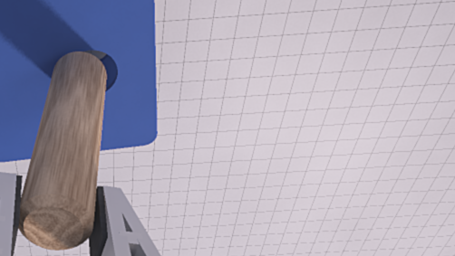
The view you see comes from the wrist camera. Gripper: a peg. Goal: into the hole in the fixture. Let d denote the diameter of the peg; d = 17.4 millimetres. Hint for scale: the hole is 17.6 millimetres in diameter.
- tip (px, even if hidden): [80, 73]
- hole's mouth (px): [91, 73]
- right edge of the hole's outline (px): [117, 71]
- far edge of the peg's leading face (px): [81, 91]
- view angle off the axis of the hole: 33 degrees
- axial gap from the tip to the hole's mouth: 0.001 m
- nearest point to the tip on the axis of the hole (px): [91, 75]
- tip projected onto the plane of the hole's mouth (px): [79, 71]
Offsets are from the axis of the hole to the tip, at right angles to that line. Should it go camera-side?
No.
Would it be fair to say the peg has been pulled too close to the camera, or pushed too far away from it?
pulled
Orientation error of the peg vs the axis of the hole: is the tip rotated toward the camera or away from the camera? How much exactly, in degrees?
away, 6 degrees
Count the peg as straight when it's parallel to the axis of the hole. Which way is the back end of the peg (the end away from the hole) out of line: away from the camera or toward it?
Toward it
